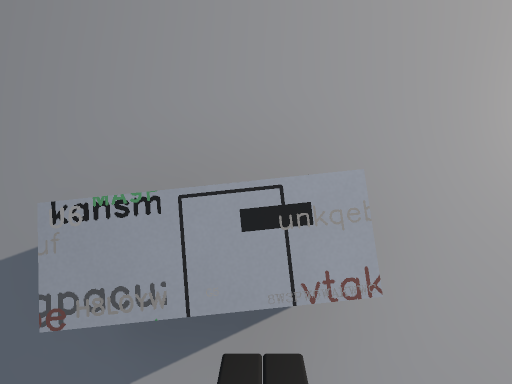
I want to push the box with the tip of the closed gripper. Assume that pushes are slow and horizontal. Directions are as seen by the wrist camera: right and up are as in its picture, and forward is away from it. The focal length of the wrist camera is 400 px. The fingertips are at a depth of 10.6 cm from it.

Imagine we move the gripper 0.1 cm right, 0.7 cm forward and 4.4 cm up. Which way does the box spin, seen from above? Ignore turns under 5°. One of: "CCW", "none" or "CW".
CCW

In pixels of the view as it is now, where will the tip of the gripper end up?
(267, 199)

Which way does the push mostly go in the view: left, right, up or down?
up

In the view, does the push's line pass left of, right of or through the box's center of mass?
Right of it

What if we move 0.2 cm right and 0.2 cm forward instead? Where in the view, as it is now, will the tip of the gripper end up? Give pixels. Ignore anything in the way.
(271, 362)

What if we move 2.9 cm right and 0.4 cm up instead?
(370, 350)
